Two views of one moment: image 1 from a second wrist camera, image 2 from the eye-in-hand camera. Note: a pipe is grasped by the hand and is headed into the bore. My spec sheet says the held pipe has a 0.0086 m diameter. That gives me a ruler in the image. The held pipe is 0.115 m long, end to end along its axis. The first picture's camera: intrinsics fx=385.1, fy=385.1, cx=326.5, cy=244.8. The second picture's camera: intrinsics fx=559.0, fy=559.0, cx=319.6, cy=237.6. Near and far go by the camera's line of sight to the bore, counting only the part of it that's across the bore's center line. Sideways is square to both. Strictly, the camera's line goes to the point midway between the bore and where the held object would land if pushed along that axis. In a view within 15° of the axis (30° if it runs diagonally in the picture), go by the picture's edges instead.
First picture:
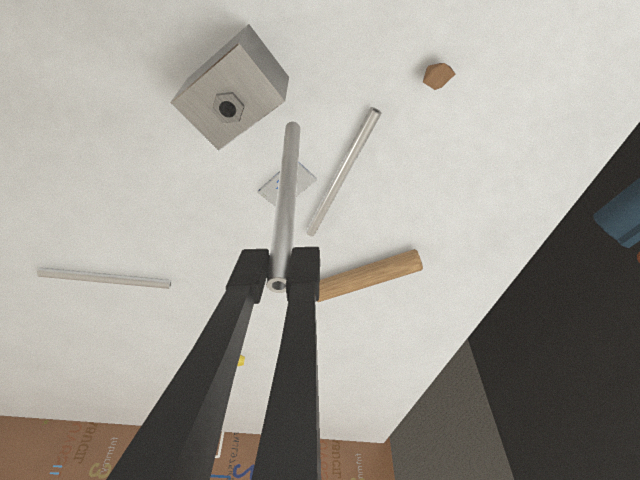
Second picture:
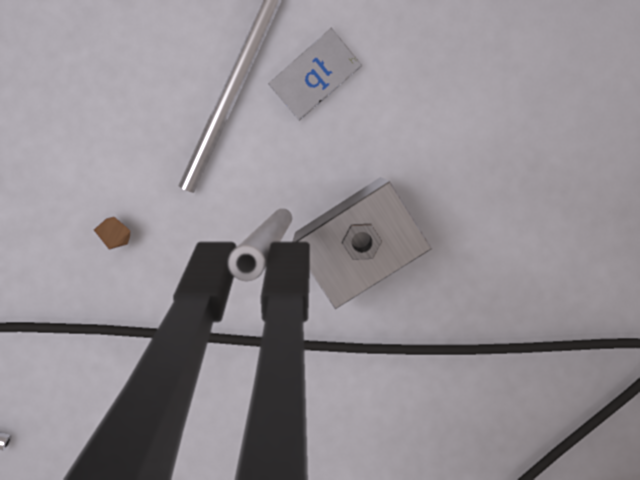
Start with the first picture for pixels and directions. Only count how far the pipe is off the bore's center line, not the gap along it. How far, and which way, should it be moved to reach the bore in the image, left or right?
36.8 mm left
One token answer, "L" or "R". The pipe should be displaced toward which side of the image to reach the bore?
L
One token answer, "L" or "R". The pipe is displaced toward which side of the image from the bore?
R
